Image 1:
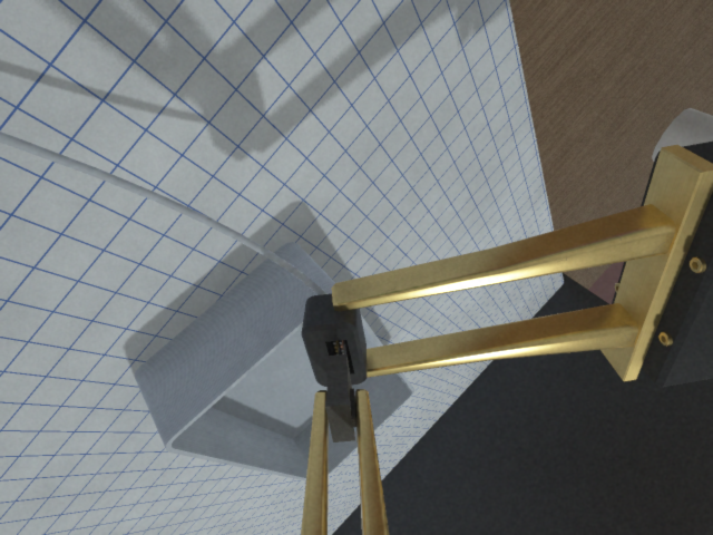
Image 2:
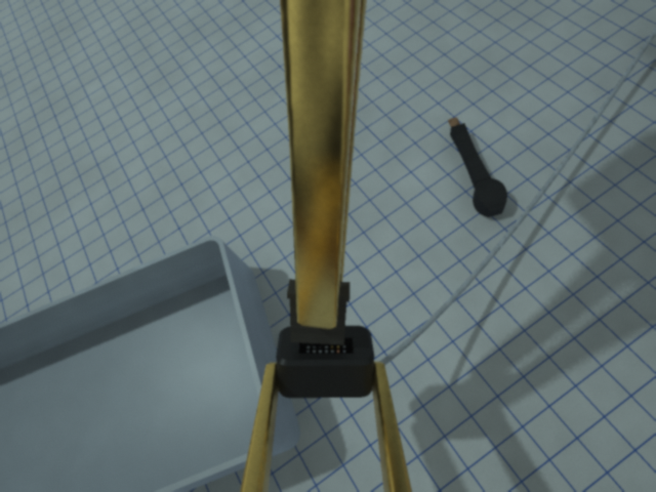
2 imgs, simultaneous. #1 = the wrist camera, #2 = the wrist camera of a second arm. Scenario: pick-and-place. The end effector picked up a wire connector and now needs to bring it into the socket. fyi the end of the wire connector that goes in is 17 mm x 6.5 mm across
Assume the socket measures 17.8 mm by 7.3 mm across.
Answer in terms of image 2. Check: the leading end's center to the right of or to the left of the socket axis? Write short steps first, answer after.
Leading end at [317, 336], socket at [326, 345]
Gap along the axis ≈ 3.4 mm
Pushed straight in, it lands at [318, 344]
Its miss has a component of 8.1 px left
Scale that way ≈ 3.03 px/mm
Offset = 8.1 / 3.03 = 2.7 mm
Final answer: left
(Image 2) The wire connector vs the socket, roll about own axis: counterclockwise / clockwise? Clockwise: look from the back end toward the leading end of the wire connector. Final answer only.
clockwise
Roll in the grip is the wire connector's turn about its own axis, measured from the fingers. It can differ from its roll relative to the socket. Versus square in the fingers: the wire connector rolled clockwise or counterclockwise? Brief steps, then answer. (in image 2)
Across its leading end, its midline runs from [292, 335] to [343, 338]
Square in the fingers, that would run from [292, 333] to [343, 339]
So it's rolled about 6° counterclockwise
Final answer: counterclockwise
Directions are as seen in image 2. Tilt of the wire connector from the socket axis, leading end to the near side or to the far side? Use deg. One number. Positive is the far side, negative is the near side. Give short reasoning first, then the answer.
Leading end at [317, 336]
10 mm back along its center line: [318, 313]
If it were straight, that would be at [317, 312]
The difference has a component of 1.2 px to the near side
At about 2.02 px/mm, that's 1.2 / 2.02 = 0.6 mm
Its back end leans asin(0.6 / 10) = 3° that way, so its leading end points to the far side
Final answer: 3
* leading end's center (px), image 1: [339, 371]
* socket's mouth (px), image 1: [340, 358]
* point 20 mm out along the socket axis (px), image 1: [338, 409]
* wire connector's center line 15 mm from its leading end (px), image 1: [340, 409]
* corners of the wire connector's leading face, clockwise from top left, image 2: [293, 328], [344, 331], [343, 345], [290, 342]
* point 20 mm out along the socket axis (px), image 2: [326, 296]
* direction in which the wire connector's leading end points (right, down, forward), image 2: [-0.03, 0.84, 0.54]
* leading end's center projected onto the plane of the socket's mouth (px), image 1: [340, 363]
